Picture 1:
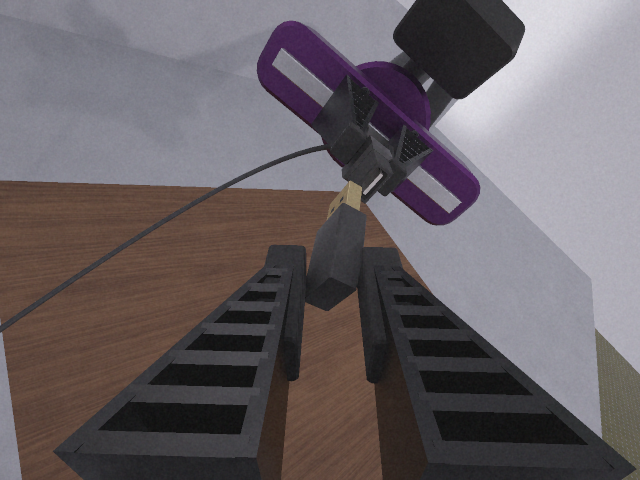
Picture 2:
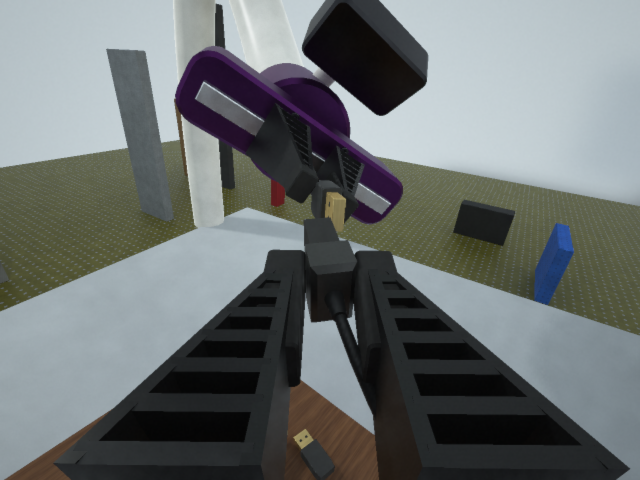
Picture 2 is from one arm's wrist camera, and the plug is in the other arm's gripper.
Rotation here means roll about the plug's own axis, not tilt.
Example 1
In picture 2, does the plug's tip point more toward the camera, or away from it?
toward
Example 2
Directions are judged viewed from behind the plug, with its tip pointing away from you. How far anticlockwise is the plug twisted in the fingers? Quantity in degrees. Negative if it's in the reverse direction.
-28.5
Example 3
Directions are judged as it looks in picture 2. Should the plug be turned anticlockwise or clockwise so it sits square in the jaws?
clockwise
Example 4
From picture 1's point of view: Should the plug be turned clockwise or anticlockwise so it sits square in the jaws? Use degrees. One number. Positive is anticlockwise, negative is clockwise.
28.5
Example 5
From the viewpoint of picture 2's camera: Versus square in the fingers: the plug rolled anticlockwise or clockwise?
anticlockwise
